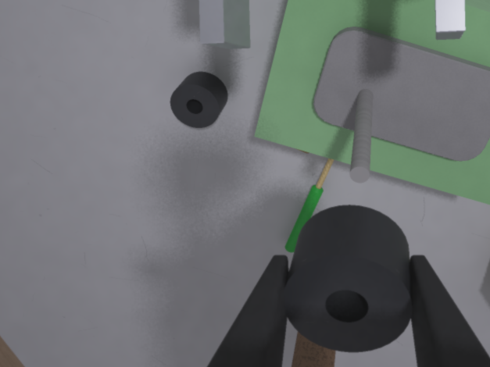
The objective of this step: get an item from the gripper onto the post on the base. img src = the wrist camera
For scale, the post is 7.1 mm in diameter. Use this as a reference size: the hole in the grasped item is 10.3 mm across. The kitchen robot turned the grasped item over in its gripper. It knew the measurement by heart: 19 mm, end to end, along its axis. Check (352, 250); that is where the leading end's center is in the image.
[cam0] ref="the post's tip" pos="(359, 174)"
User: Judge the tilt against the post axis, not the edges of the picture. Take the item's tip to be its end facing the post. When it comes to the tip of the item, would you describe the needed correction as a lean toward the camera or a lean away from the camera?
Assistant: Toward
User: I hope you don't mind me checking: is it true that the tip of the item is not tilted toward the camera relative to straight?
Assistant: Yes
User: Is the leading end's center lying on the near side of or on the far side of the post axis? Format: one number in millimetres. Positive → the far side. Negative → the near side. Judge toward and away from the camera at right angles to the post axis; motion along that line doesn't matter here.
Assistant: -5
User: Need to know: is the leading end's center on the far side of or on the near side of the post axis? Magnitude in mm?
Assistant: 5 mm to the near side
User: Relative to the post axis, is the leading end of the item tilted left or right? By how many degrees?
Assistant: 1° right
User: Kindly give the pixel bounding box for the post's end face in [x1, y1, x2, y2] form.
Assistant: [349, 166, 369, 183]
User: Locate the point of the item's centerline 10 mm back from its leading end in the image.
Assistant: (349, 278)
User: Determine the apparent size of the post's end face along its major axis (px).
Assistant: 20
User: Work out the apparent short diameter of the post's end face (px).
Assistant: 16
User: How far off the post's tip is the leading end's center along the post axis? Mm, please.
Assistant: 42 mm
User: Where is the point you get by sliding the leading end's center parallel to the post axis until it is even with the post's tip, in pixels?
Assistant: (359, 162)
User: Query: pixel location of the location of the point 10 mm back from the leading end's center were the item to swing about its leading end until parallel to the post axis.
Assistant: (350, 279)
